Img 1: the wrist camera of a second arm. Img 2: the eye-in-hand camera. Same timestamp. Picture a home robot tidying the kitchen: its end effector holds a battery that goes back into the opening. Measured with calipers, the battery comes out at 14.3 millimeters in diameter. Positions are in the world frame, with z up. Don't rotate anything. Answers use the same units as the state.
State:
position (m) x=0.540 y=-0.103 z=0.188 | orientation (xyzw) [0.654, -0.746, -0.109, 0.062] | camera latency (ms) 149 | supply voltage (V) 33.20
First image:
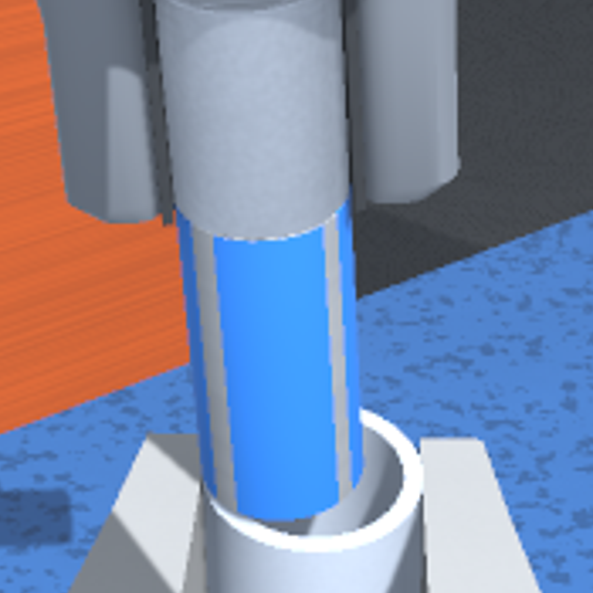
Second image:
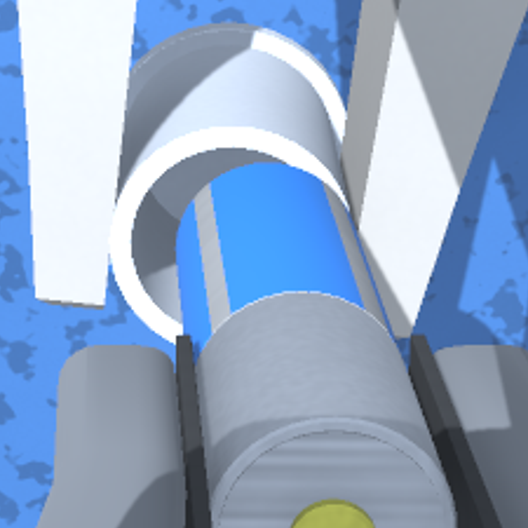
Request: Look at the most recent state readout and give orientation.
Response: [0.654, -0.746, -0.109, 0.062]
